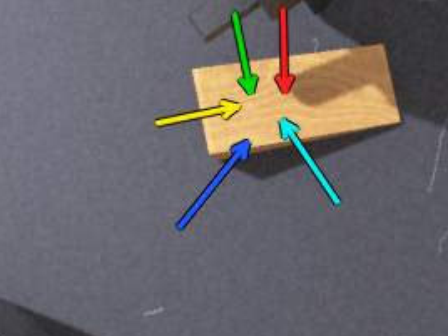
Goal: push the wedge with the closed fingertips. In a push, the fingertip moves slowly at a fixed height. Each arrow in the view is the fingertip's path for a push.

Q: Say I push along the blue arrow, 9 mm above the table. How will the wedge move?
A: It slides, and turns clockwise by about 15° (seen from above).
